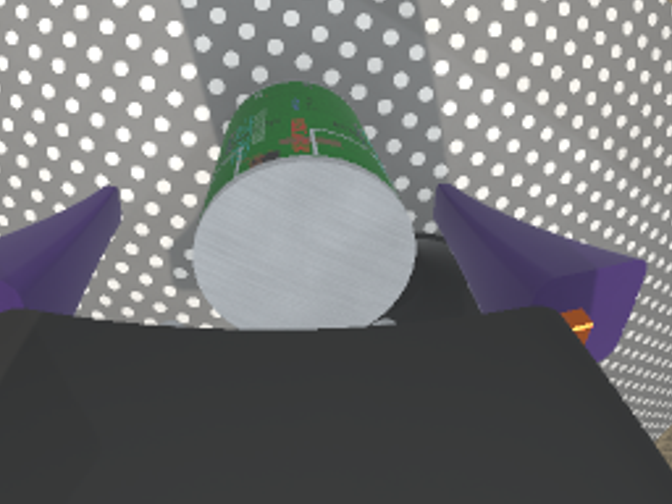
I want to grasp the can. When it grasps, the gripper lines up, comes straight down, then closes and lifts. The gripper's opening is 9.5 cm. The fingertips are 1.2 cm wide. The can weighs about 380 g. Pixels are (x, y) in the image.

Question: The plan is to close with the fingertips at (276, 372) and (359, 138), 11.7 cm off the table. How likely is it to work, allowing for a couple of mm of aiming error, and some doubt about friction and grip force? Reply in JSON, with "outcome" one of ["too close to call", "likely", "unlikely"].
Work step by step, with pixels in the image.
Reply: Way in: clear.
Between the pads: nothing. They close 0.7 cm short of it.
Answer: {"outcome": "unlikely"}
